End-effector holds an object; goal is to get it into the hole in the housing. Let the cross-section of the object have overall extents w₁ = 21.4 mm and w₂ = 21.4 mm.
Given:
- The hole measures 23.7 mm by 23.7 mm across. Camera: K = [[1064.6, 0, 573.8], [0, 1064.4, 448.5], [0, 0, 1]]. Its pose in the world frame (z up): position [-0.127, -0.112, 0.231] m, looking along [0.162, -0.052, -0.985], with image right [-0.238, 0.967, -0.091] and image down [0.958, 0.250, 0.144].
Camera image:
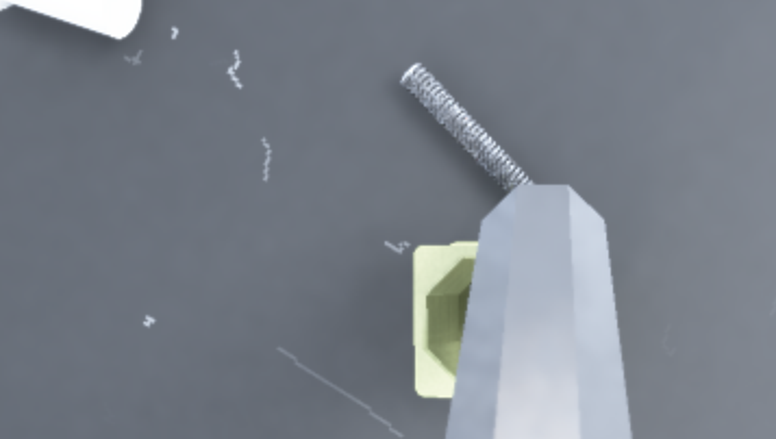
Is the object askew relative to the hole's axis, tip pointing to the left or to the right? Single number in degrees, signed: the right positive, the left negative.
-6
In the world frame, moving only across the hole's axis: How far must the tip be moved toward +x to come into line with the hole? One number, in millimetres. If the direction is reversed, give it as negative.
+16
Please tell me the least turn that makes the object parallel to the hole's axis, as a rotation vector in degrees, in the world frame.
[11, -21, 0]
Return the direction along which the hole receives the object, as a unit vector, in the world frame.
[0.00, 0.00, -1.00]
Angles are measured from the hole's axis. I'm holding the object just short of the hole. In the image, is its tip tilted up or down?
Up
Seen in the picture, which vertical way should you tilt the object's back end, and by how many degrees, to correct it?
Up, 23°
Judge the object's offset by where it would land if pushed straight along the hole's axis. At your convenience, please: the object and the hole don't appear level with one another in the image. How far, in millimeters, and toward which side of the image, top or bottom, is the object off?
Toward the top, 14 mm
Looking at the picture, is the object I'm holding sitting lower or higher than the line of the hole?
higher
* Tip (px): [543, 244]
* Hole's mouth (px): [488, 322]
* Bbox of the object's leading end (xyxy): [482, 185, 604, 300]
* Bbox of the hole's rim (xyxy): [425, 257, 552, 387]
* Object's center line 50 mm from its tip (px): [540, 374]
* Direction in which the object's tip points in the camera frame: [-0.02, -0.52, 0.85]
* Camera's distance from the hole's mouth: 19.9 cm
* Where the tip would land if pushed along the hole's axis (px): [547, 246]
